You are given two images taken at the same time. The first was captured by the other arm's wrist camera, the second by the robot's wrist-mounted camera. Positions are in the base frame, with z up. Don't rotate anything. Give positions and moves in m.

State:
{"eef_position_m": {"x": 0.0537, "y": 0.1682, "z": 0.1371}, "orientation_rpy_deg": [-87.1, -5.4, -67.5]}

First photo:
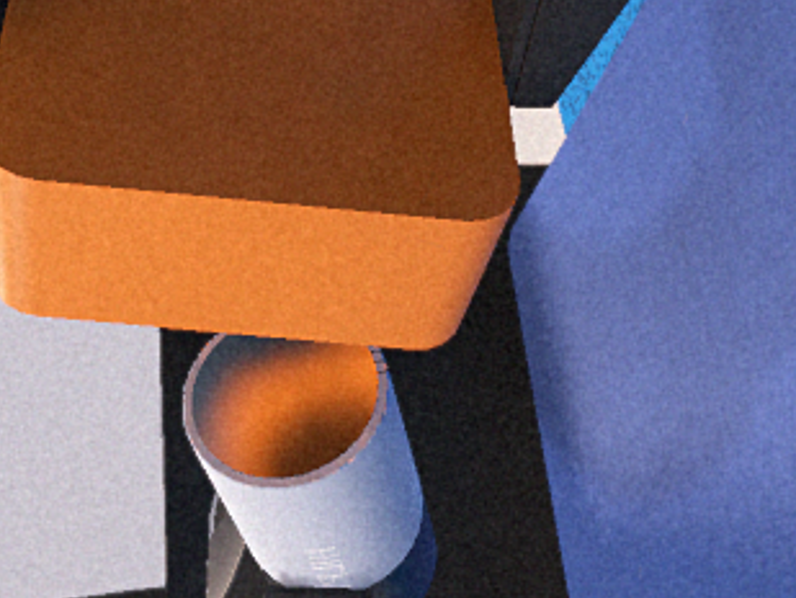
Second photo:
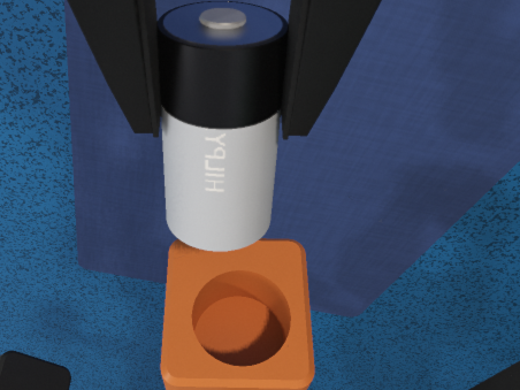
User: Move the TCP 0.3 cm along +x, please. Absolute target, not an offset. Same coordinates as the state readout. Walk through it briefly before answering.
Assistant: Now at {"x": 0.0537, "y": 0.1682, "z": 0.1371}
Move by {"x": 0.0030, "y": 0.0000, "z": 0.0000}
x: 0.0537 + 0.0030 = 0.0567
y: 0.1682 + 0.0000 = 0.1682
z: 0.1371 + 0.0000 = 0.1371
Final answer: {"x": 0.0567, "y": 0.1682, "z": 0.1371}
